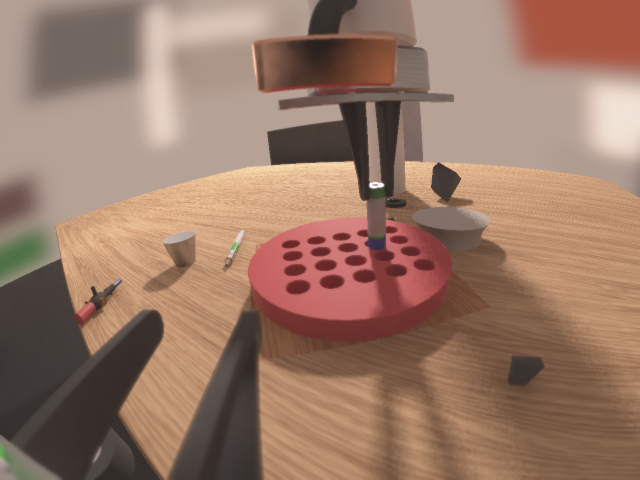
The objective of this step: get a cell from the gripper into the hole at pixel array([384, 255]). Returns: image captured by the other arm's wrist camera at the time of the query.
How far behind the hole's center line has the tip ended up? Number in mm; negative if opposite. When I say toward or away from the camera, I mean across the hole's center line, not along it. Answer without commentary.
+15.1
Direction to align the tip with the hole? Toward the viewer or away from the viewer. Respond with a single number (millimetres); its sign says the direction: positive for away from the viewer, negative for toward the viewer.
-15.1
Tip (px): (377,246)
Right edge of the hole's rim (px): (394,255)
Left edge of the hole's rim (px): (374,255)
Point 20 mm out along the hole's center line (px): (384,230)
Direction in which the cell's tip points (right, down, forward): [0.11, 0.90, 0.43]
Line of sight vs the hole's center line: 61.9 degrees
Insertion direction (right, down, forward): [0.08, 0.91, 0.41]
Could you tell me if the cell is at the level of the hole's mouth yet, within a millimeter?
Yes
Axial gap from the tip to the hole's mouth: 0.3 mm
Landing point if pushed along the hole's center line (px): (377,246)
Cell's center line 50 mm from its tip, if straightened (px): (376,184)
